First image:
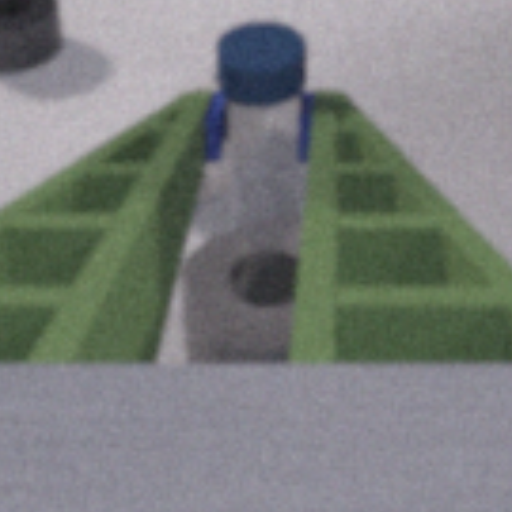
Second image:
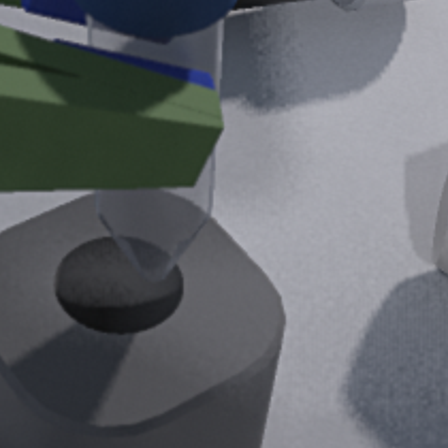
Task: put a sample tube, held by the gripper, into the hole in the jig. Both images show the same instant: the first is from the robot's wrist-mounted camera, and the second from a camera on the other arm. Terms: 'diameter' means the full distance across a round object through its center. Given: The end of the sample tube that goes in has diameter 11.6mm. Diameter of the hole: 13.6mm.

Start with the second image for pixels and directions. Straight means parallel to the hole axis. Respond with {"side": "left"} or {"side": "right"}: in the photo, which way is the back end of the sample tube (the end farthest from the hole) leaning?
{"side": "left"}
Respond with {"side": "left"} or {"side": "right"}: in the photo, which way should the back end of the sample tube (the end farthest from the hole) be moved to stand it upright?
{"side": "right"}
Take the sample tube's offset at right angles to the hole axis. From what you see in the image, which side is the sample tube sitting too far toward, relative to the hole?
The right
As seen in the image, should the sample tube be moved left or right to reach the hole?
Left
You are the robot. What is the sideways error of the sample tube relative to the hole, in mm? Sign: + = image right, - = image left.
+4 mm
